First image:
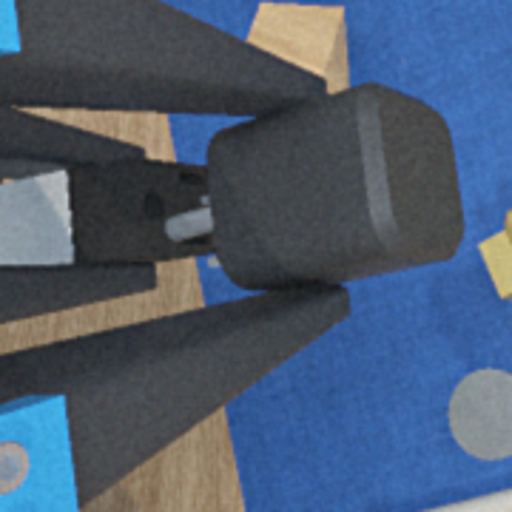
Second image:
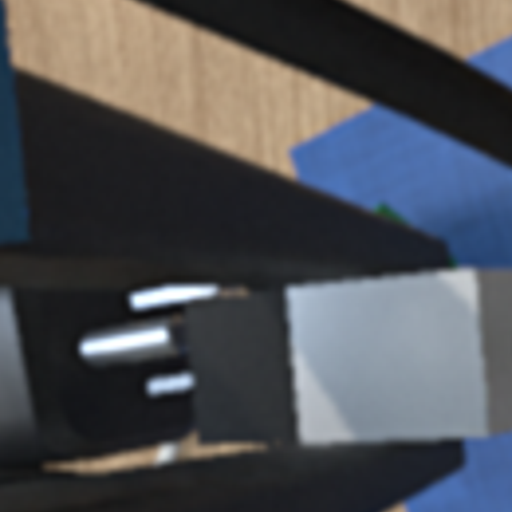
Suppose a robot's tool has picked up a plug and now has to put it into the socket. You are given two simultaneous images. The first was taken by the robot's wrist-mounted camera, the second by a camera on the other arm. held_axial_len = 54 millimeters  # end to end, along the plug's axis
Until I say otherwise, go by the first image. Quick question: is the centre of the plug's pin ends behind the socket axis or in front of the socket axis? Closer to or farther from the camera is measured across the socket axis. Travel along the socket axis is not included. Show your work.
The first image: tip at (195, 231), socket at (176, 207)
The second image: tip at (214, 331), socket at (253, 368)
Let g be the gap along the axis, d the offset away from the first image's camera, and s the offset downward in the first image
s ≈ 5.4 mm
In the first image it looks 2.7 mm out along the axis: 0.74 g + 0.67 d - 0.01 s = 2.7
In the second image it looks 4.5 mm out along the axis: 0.71 g - 0.69 d - 0.11 s = 4.5
Solving: g = 5.4 mm, d = -1.8 mm
Answer: In front
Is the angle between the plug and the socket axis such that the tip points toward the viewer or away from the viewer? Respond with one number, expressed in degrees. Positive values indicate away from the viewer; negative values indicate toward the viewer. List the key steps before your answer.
Tip at (195, 231)
50 mm back along its center line: (406, 176)
If it were straight, that would be at (413, 194)
The difference has a component of 3.1 px toward the viewer
At about 2.6 px/mm, that's 3.1 / 2.6 = 1.2 mm
Its rear end leans asin(1.2 / 50) = 1° that way, so its tip points away from the viewer
Answer: 1
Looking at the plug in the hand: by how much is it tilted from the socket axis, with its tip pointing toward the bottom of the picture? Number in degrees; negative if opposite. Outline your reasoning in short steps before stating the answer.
Tip at (195, 231)
50 mm back along its center line: (406, 176)
If it were straight, that would be at (413, 194)
The difference has a component of 19.4 px toward the top of the picture
At about 5.58 px/mm, that's 19.4 / 5.58 = 3.5 mm
Its rear end leans asin(3.5 / 50) = 4° that way, so its tip points toward the bottom of the picture
Answer: 4
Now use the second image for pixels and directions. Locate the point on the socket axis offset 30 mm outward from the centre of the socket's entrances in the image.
(100, 379)
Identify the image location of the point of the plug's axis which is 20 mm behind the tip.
(110, 349)
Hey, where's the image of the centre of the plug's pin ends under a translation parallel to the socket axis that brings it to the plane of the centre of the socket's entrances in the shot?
(244, 328)
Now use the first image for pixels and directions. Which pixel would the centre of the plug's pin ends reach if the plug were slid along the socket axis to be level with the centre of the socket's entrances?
(175, 234)
